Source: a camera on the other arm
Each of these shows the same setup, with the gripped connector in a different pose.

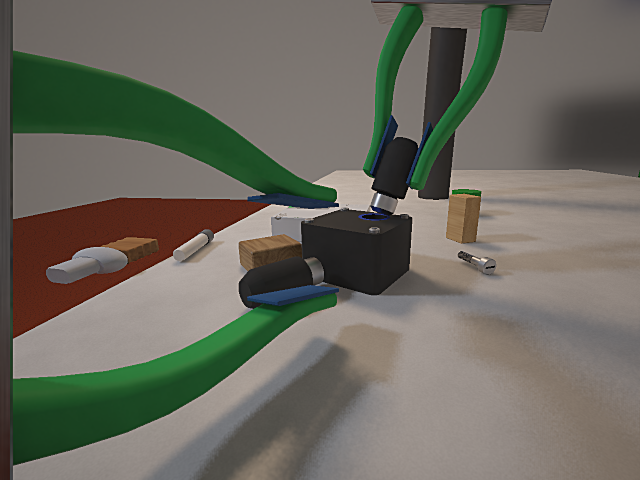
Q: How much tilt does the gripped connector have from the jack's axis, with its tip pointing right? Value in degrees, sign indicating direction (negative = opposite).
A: -18

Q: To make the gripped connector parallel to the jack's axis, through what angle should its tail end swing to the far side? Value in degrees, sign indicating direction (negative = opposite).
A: -15

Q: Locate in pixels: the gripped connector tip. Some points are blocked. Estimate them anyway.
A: (380, 213)

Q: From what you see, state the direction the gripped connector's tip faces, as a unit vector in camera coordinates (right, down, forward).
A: [-0.33, 0.94, 0.08]

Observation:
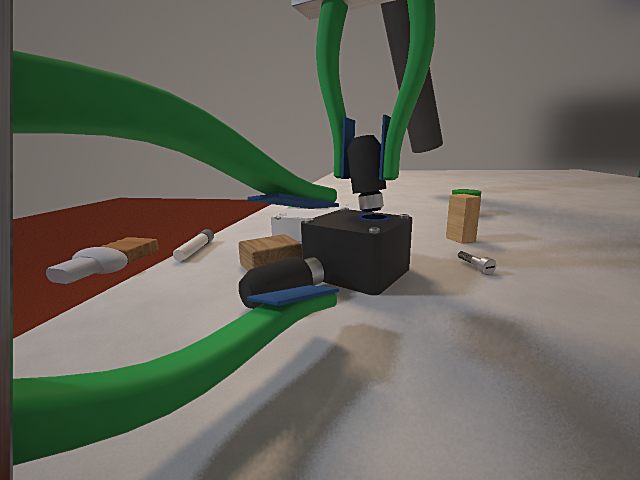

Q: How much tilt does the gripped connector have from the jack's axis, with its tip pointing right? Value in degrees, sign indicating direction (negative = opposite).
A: +9

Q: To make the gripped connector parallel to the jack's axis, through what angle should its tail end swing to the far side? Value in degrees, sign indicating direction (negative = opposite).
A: -7

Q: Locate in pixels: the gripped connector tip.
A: (372, 211)

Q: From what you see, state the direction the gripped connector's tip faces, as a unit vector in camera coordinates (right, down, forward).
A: [0.15, 0.98, 0.14]

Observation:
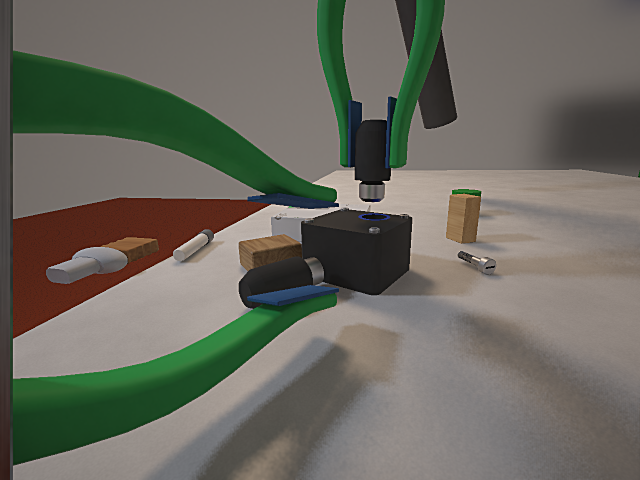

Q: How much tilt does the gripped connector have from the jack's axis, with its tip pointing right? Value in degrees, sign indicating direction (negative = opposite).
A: -1

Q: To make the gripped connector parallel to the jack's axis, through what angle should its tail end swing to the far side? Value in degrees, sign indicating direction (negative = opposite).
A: -3

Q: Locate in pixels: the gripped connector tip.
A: (371, 201)

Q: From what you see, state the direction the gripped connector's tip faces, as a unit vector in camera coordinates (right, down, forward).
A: [0.00, 0.97, 0.24]

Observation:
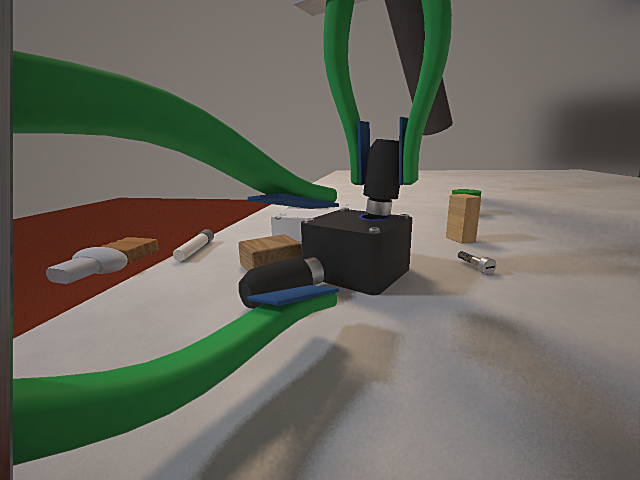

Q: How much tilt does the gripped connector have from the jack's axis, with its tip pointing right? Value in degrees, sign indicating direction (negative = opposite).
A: -6

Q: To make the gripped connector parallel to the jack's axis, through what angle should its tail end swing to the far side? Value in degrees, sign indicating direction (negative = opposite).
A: 0

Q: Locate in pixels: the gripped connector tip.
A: (377, 216)

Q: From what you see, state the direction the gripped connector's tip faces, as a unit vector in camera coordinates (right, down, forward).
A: [-0.08, 0.95, 0.30]

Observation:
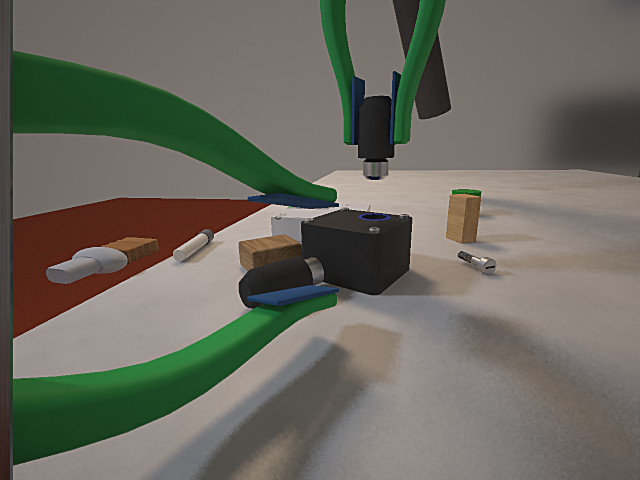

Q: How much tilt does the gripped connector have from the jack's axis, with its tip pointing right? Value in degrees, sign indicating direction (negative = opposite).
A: 0

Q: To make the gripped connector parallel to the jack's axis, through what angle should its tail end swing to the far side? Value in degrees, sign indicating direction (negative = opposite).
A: 0

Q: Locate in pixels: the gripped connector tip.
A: (375, 178)

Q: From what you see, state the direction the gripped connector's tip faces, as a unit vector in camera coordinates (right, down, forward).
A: [0.02, 0.96, 0.28]

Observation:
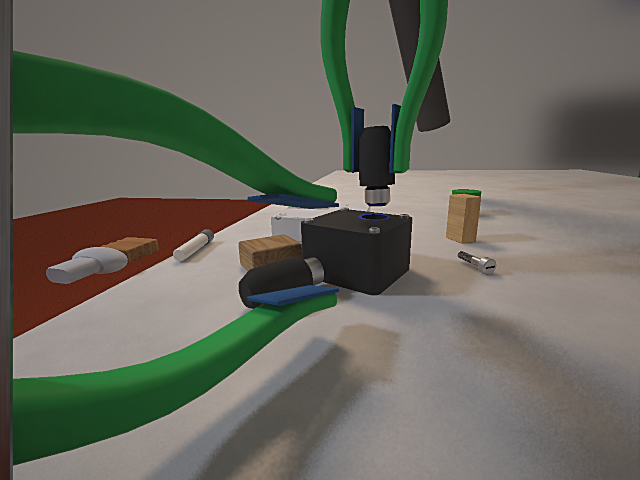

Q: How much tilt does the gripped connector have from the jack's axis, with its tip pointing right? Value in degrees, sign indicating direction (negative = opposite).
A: +3

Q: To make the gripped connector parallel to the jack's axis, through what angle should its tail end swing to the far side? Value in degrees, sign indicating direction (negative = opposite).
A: -4

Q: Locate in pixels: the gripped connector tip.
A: (377, 205)

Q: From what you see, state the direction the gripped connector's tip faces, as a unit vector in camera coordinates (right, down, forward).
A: [0.06, 0.97, 0.22]

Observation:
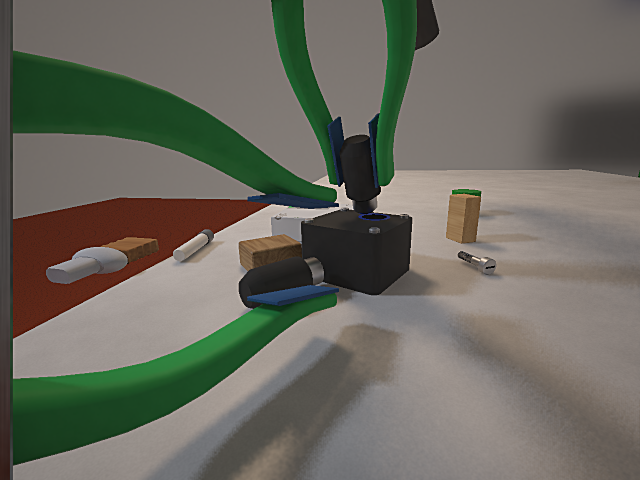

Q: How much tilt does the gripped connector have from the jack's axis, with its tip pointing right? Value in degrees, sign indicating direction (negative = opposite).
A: +7

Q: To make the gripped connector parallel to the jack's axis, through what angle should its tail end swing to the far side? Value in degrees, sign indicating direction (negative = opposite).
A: +19

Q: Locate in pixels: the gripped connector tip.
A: (365, 209)

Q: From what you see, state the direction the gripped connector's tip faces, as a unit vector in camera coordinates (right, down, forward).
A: [0.19, 0.81, 0.56]

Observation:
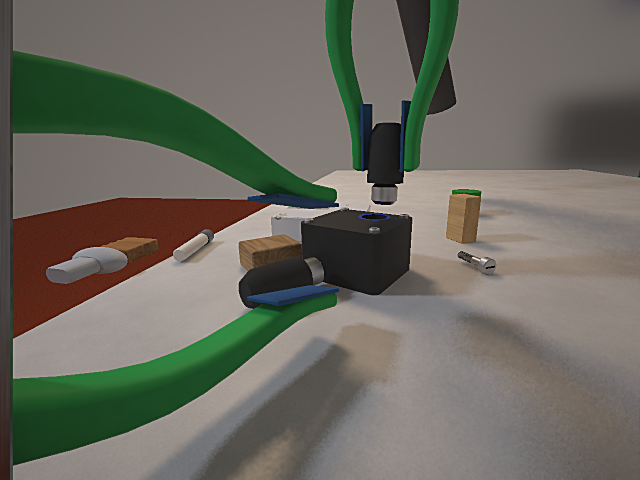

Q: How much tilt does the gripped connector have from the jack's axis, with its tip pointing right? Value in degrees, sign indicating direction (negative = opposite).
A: -1

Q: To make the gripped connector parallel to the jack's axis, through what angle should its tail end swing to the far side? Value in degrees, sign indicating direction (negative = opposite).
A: -4

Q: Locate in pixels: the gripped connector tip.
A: (383, 203)

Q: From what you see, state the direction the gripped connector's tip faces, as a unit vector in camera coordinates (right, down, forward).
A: [-0.01, 0.97, 0.23]
